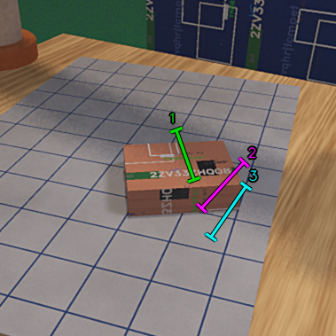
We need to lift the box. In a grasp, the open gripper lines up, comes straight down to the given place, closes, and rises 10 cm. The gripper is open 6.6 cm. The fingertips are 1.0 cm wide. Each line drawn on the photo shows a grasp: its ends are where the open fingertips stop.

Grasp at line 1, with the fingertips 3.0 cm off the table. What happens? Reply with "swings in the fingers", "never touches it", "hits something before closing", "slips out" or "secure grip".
never touches it
